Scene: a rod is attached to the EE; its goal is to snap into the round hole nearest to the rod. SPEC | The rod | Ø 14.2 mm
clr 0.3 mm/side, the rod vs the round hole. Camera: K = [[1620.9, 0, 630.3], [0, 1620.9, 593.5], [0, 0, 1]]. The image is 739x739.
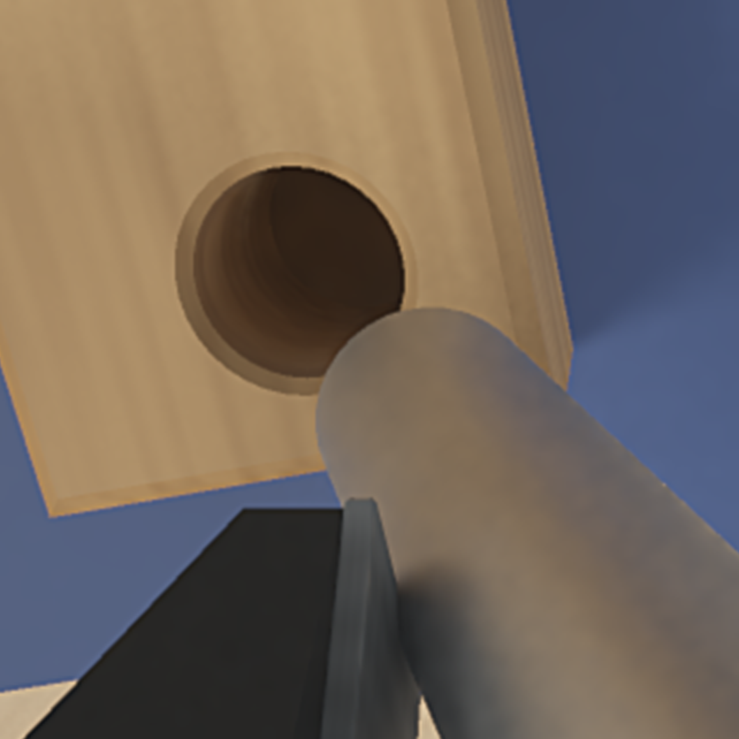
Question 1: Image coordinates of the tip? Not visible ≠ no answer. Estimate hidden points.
(425, 412)
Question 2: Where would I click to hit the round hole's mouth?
(296, 277)
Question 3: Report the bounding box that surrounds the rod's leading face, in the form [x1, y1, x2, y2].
[344, 333, 503, 489]
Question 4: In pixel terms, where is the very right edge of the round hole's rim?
(403, 277)
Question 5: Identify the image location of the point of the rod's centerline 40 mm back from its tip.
(588, 647)
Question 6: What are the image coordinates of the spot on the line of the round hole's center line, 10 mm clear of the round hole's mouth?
(266, 305)
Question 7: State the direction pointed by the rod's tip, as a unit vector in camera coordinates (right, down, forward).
[-0.28, -0.34, 0.90]
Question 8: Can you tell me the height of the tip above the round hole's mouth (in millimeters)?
12.2 mm
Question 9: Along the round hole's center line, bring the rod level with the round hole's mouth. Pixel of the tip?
(445, 368)
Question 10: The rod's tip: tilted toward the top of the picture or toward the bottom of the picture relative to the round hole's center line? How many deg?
0 deg
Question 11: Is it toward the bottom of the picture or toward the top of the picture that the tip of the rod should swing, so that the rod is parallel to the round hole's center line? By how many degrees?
0 deg
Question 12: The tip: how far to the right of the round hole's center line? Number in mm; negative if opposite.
10.1
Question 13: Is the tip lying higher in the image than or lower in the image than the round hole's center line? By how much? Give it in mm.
Lower, 6.4 mm
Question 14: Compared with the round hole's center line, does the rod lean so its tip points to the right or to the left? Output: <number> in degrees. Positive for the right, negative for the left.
-17
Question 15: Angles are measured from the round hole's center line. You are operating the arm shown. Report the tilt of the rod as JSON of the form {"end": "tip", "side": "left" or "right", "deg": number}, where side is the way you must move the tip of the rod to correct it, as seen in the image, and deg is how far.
{"end": "tip", "side": "right", "deg": 17}
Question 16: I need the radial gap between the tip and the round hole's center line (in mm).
11.9 mm
